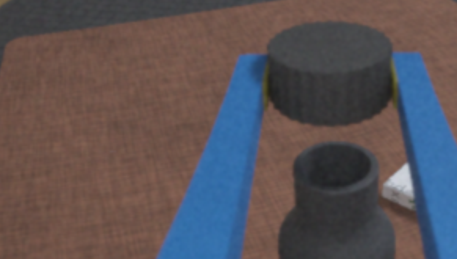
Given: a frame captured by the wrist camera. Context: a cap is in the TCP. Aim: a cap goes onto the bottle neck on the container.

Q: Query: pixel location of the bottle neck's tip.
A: [336, 164]

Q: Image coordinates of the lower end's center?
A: [330, 95]

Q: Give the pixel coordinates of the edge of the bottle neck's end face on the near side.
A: [336, 192]

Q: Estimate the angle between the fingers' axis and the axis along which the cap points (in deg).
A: 91

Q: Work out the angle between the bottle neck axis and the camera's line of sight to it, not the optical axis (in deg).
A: 52

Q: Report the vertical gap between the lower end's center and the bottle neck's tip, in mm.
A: 18.9

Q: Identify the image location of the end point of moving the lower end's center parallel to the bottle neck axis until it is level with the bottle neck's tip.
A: [331, 163]

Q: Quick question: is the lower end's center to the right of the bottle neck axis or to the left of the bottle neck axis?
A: Left

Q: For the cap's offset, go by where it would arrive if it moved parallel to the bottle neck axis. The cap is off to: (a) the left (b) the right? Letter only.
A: a

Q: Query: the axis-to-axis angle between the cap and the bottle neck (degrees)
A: 2
